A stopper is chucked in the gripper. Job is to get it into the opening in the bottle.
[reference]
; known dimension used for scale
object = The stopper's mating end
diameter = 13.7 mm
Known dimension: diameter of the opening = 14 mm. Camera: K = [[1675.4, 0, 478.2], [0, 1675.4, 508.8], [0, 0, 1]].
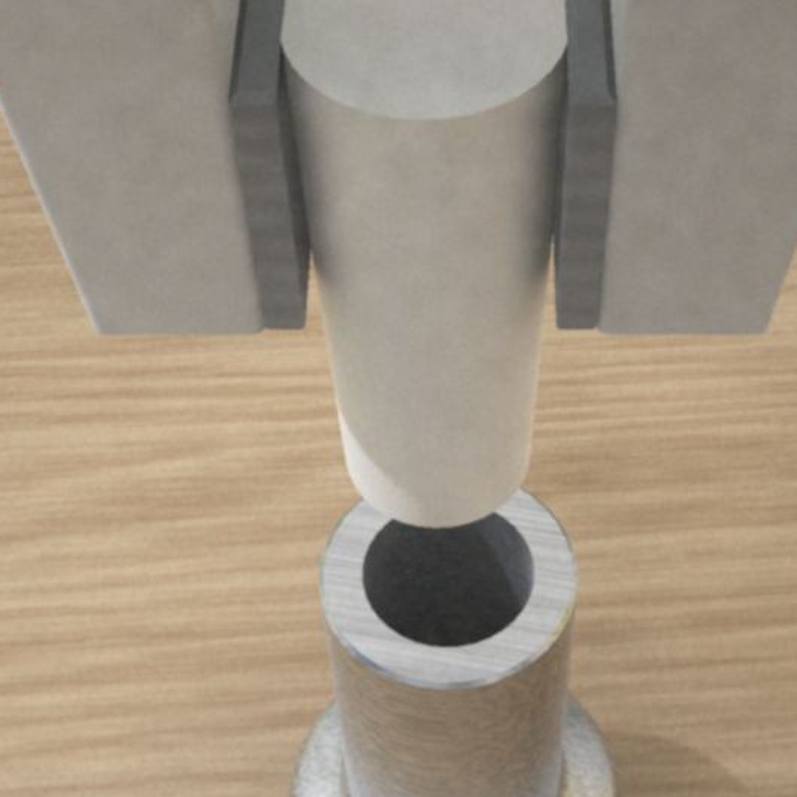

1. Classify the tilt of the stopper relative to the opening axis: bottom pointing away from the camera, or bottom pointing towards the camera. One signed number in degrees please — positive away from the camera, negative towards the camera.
-1

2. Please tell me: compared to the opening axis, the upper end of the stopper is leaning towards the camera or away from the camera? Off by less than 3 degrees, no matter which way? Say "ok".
ok

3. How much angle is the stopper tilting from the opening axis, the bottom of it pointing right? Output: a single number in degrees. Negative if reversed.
0
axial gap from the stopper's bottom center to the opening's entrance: 23.2 mm
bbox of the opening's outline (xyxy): [362, 500, 534, 647]
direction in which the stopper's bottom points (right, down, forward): [0.00, 0.57, 0.82]
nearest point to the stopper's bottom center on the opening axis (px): (443, 394)
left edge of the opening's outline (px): (362, 574)
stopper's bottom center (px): (438, 451)
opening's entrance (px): (448, 571)
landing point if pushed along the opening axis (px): (444, 624)

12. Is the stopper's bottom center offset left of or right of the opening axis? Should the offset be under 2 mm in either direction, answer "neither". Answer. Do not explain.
neither
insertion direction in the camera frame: [0.00, 0.56, 0.83]

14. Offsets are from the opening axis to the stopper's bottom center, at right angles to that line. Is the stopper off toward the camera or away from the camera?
toward the camera

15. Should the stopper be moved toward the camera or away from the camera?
away from the camera
